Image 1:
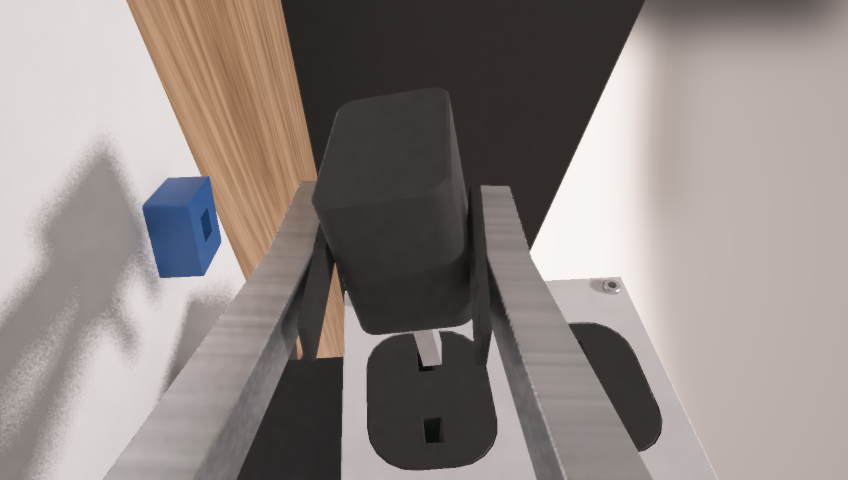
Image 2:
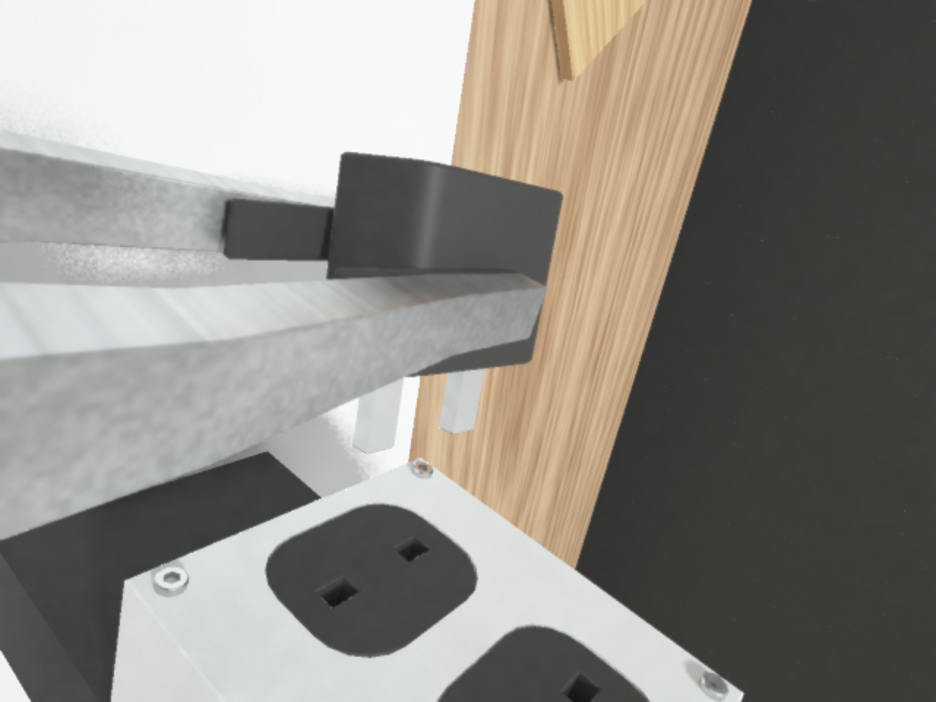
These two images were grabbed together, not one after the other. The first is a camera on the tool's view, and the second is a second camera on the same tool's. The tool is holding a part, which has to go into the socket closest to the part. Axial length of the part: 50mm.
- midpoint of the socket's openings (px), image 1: (429, 393)
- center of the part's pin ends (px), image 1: (433, 318)
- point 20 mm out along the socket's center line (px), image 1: (431, 350)
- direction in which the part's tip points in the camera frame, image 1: [0.18, 0.75, 0.64]
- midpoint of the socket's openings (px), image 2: (377, 568)
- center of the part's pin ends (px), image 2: (417, 438)
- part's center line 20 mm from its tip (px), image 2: (433, 338)
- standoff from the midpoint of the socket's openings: 32.8 mm
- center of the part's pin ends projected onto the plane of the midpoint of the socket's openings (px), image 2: (377, 568)
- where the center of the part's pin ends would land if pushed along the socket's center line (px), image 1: (429, 393)
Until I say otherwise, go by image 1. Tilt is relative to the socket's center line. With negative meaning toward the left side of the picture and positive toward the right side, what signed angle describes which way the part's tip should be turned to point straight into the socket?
-11.8°
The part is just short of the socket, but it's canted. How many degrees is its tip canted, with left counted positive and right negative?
-11.8°
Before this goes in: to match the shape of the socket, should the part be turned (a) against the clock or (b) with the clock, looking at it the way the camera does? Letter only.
a
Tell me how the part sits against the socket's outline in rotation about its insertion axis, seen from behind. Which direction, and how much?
Clockwise, 6.2 degrees
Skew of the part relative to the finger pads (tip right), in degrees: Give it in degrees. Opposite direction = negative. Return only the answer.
11.8
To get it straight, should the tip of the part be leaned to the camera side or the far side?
Lean it 1.7° to the far side.
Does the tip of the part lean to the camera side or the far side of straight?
It leans to the camera side, by 1.7°.
